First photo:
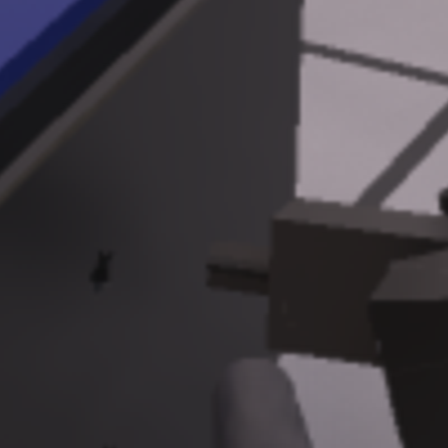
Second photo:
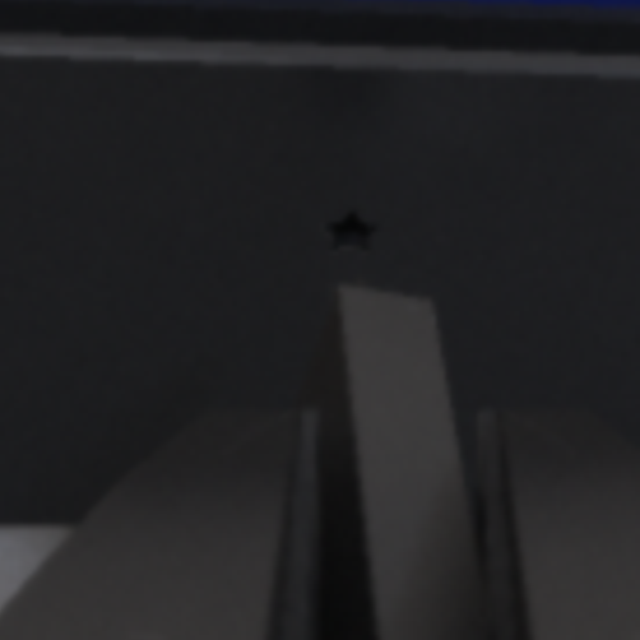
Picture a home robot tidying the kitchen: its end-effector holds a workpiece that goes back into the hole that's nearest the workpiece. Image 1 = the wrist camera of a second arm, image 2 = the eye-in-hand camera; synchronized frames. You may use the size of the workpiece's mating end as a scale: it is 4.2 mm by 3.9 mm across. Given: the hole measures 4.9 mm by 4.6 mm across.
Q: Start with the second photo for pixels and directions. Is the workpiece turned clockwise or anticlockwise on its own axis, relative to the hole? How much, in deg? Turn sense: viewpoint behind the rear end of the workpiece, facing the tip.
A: Hard to tell from this view: probably between 30° clockwise and 1° clockwise. A closer look or another angle would help.
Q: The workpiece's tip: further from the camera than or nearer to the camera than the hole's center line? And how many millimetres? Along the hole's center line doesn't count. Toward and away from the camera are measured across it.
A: Nearer, 3.7 mm
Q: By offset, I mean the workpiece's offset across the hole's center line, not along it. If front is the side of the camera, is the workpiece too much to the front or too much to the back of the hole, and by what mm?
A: Too much to the front, 3.7 mm.
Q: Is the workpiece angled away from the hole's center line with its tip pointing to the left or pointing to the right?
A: Left
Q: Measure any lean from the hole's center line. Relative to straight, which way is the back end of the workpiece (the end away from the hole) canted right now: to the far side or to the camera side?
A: Camera side
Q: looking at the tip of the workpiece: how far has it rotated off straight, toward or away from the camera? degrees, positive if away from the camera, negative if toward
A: +4°
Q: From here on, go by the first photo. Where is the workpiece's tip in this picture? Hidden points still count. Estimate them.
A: (212, 263)
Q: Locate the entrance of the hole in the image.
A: (101, 271)
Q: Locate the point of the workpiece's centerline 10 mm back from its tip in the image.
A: (321, 278)
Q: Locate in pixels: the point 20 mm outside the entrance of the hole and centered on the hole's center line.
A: (308, 323)
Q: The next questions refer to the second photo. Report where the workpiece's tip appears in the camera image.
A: (354, 296)
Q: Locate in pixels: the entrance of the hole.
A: (350, 233)
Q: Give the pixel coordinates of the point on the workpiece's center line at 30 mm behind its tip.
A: (394, 613)
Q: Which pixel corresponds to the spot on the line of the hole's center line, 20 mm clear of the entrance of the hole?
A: (353, 421)
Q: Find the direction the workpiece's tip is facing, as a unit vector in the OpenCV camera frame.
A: [-0.10, -0.65, 0.76]
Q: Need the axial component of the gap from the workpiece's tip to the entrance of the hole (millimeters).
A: 10.9 mm
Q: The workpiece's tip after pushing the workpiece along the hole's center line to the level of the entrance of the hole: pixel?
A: (353, 199)
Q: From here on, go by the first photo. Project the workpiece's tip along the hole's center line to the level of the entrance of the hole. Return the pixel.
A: (100, 237)
